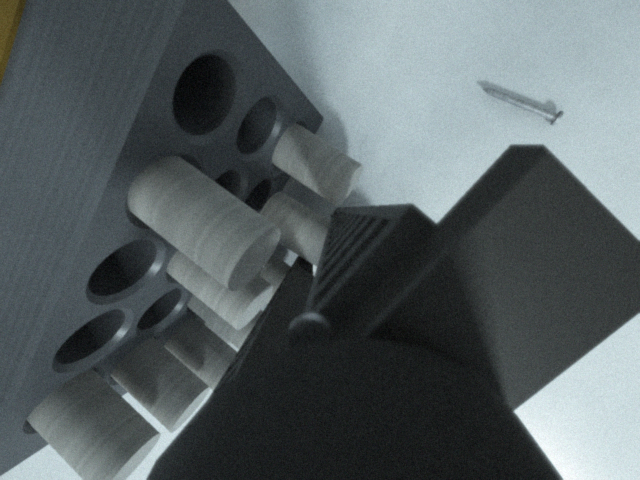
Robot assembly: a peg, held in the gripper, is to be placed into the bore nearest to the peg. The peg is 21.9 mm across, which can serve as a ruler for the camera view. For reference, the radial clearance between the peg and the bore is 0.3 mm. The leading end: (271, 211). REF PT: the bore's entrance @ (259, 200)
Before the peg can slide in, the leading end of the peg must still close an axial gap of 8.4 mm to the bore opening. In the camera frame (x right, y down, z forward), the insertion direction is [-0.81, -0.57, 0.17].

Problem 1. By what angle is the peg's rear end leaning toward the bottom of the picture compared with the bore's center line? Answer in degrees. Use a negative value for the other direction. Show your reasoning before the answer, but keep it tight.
Leading end at (271, 211)
20 mm back along its center line: (304, 232)
If it were straight, that would be at (303, 234)
The difference has a component of 2.8 px toward the top of the picture
At about 2.08 px/mm, that's 2.8 / 2.08 = 1.3 mm
Its rear end leans asin(1.3 / 20) = 4° that way, so its leading end points toward the bottom of the picture
=> -4
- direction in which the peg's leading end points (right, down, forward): [-0.84, -0.51, 0.19]
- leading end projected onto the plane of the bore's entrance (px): (257, 202)
